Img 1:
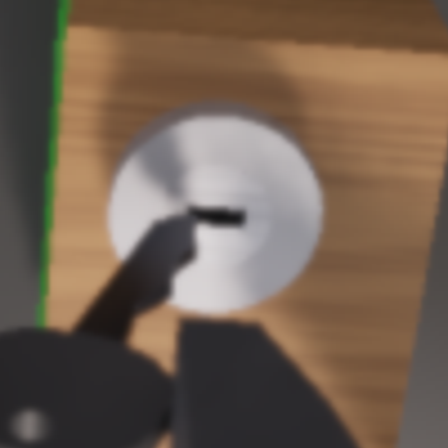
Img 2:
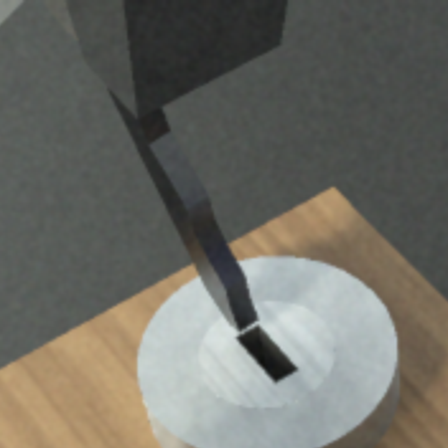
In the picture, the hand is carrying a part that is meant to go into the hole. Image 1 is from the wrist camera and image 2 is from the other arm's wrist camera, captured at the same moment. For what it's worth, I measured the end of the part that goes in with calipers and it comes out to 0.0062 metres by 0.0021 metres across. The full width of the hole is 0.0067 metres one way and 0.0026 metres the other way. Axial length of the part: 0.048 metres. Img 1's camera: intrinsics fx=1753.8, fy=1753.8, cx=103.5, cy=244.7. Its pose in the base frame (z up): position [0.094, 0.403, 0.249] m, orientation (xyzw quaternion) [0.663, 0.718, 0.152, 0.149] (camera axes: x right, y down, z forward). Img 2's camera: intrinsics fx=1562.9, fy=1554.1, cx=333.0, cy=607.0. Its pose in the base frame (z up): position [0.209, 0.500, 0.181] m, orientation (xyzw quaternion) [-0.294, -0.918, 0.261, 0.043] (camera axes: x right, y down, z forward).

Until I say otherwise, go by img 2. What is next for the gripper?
Swing the part's back end 13 degrees right and 16 degrees towards the camera, pivoting on its tip. Move the part 1.4 mm right and 2.6 mm towards the camera. Then slide it straight in.
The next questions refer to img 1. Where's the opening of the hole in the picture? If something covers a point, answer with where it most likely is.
[215, 216]
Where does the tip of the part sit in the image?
[188, 222]
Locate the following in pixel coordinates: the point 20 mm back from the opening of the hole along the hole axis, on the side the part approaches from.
[224, 297]
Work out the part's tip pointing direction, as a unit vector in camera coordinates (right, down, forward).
[0.35, -0.45, 0.82]
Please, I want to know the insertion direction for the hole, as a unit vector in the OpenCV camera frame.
[0.01, -0.42, 0.91]
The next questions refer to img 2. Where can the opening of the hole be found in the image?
[266, 353]
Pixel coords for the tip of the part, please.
[244, 322]
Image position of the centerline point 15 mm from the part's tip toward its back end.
[176, 180]
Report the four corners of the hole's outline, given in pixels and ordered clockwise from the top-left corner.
[234, 337], [258, 324], [299, 370], [275, 384]
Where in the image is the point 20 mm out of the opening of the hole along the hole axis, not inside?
[238, 188]
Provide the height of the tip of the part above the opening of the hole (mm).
1.6 mm
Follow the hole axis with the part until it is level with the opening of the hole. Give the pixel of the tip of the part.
[247, 334]
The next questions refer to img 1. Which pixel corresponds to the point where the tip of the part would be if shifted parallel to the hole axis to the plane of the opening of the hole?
[188, 216]
